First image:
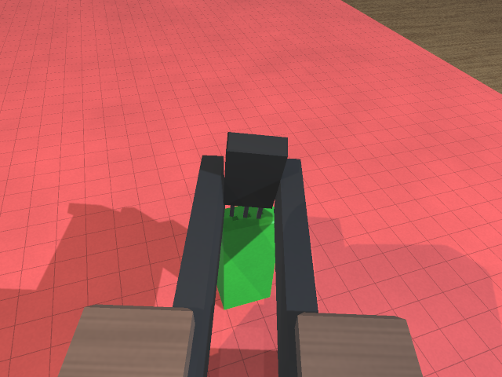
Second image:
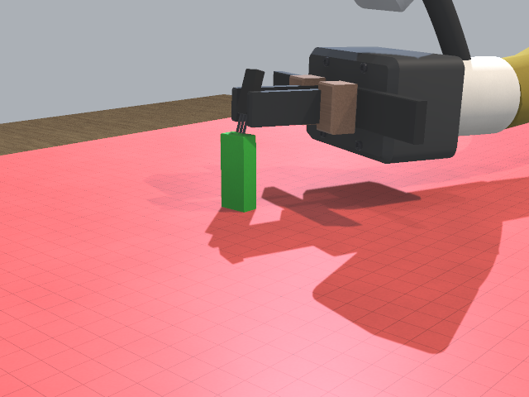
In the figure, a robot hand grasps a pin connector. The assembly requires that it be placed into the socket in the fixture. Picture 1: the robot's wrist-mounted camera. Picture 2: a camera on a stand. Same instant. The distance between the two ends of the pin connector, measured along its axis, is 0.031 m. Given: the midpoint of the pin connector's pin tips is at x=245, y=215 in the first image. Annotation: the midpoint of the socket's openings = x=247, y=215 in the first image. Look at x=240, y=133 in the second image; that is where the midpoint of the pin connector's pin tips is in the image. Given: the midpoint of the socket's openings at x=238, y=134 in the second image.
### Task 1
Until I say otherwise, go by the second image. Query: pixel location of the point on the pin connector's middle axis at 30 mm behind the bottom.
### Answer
x=254, y=71

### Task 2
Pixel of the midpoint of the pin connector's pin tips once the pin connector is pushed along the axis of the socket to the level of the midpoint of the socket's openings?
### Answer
x=240, y=134

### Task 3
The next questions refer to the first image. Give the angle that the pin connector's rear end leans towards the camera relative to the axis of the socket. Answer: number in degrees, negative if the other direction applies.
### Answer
17

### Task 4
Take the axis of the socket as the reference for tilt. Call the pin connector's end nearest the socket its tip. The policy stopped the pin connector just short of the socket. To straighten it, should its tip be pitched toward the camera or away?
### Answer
Its tip should be pitched toward the camera.

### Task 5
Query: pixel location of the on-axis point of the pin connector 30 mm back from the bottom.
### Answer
x=257, y=146

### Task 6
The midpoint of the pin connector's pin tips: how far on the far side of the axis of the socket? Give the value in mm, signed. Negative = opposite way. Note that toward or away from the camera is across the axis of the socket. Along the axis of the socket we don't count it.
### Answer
-1

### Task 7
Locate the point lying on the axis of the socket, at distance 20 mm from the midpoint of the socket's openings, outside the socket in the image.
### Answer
x=251, y=153

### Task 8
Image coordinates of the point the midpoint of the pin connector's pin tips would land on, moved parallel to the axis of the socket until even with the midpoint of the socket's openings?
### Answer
x=245, y=217

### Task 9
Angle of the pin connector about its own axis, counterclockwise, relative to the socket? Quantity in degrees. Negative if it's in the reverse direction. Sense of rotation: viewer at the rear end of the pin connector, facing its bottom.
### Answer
-20

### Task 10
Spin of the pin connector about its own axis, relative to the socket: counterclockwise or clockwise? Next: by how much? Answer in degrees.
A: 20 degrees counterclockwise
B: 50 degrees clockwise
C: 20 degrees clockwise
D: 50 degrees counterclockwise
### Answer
C

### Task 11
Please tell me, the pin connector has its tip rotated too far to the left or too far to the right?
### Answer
Too far to the left.

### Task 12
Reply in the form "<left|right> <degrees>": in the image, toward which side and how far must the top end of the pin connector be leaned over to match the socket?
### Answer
left 3

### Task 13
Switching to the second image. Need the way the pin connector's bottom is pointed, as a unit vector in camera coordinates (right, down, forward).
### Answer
[-0.24, 0.97, 0.07]
